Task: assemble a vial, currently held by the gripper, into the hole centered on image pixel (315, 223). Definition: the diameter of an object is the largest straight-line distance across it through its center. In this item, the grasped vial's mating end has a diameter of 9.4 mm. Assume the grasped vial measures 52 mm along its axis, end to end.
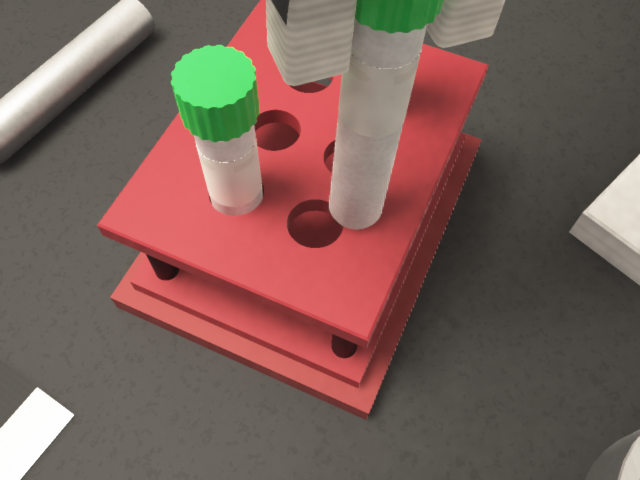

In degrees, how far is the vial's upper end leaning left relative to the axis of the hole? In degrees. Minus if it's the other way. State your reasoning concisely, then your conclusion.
Lower end at [355, 208]
30 mm back along its center line: [376, 87]
If it were straight, that would be at [367, 89]
The difference has a component of 8.3 px right
At about 7.48 px/mm, that's 8.3 / 7.48 = 1.1 mm
Its upper end leans asin(1.1 / 30) = 2° that way, so its lower end points left
So: -2
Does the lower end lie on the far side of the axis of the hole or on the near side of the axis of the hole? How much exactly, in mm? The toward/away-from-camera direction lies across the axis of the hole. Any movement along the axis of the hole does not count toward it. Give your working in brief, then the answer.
Lower end at [355, 208], hole at [315, 223]
Gap along the axis ≈ 0.3 mm
Pushed straight in, it lands at [355, 209]
Its miss has a component of 15.6 px to the far side
Scale that way ≈ 4.91 px/mm
Offset = 15.6 / 4.91 = 3.2 mm
So: Far side, 3.2 mm
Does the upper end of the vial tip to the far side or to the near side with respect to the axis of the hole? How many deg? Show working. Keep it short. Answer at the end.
If it were straight, the vial would be seen about 32° from end-on
It's seen about 33° from end-on
Its upper end leans 33 - 32 = 1° to the far side, so its lower end points to the near side
So: Far side, 1°
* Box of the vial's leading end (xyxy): [331, 189, 379, 229]
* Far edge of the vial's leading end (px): [355, 189]
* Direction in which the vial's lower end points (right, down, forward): [-0.04, 0.50, 0.87]
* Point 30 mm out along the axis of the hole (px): [315, 107]
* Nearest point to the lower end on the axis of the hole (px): [315, 222]
